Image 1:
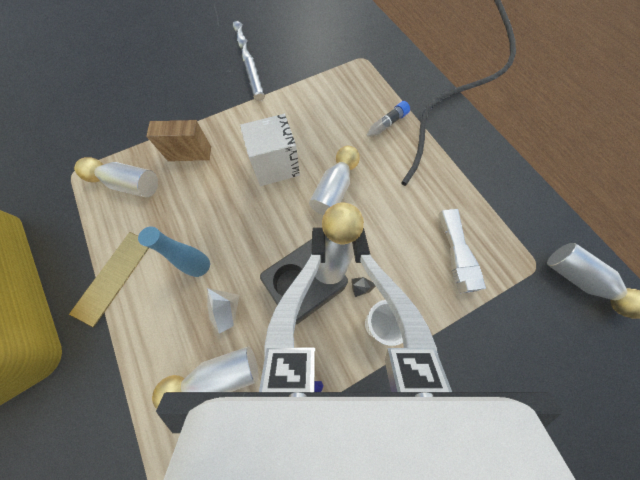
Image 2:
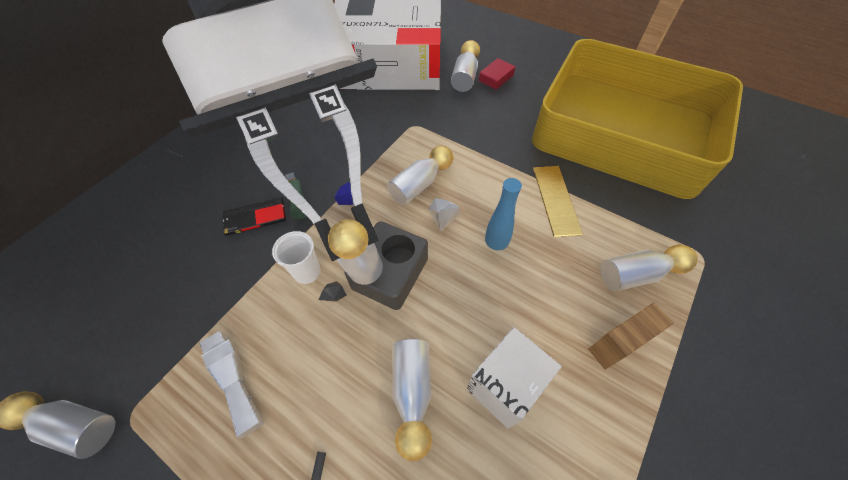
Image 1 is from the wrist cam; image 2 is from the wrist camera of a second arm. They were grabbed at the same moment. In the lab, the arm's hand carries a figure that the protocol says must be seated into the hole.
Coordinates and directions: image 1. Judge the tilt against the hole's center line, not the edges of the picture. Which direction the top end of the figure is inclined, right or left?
It is inclined to the right.

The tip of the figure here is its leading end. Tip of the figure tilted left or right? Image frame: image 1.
Left

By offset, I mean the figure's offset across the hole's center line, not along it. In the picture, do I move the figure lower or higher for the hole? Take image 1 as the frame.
Move it lower in the picture.

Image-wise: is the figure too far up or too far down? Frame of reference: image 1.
Too far up

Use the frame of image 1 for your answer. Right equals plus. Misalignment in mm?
30 mm

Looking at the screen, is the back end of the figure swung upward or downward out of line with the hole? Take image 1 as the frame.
upward
